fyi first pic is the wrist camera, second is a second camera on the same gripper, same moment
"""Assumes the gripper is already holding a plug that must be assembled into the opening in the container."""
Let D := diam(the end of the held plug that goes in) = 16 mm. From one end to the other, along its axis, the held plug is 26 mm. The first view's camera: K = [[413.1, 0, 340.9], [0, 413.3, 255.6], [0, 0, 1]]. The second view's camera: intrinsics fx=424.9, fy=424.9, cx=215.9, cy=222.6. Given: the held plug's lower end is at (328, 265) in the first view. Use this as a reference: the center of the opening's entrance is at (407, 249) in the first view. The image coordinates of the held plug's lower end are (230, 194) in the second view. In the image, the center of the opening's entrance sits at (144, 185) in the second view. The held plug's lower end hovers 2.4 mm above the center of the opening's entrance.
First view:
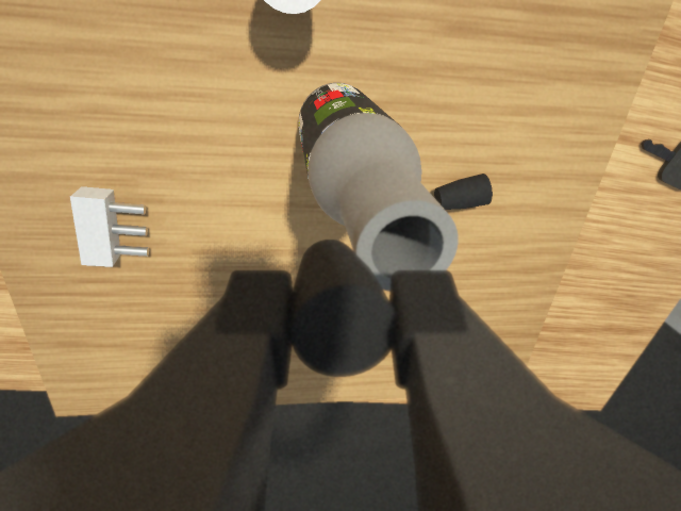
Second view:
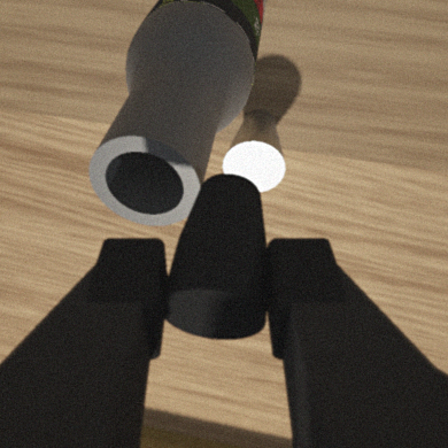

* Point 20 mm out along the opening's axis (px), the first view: (437, 301)
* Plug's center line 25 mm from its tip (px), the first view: (344, 328)
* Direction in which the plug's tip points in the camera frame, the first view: [-0.13, -0.38, 0.92]
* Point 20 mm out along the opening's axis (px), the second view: (115, 257)
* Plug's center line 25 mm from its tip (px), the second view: (213, 309)
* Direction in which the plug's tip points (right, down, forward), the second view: [0.13, -0.77, 0.62]
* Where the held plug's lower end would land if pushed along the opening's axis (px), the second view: (231, 187)
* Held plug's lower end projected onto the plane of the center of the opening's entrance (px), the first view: (327, 260)

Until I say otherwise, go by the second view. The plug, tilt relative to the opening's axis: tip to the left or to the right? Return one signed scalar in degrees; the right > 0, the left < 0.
-2

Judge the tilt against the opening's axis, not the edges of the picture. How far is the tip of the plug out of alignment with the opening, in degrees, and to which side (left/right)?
2 degrees, left

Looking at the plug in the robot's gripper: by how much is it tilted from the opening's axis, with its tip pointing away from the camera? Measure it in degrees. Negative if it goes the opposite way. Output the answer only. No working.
-7

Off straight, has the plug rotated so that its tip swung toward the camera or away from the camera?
Toward the camera

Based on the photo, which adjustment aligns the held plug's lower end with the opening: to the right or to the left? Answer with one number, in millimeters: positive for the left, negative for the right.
17.1

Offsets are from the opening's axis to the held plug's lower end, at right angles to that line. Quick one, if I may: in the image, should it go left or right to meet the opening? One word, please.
left

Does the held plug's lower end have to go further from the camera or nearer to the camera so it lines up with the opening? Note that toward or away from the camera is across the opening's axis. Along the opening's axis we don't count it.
Further

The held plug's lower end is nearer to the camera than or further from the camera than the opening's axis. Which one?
Nearer

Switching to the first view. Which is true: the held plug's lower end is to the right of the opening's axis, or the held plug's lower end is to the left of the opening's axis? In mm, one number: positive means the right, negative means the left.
-17.5

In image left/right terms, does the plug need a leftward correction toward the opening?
No

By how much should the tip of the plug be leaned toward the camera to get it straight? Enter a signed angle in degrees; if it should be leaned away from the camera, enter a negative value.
7°
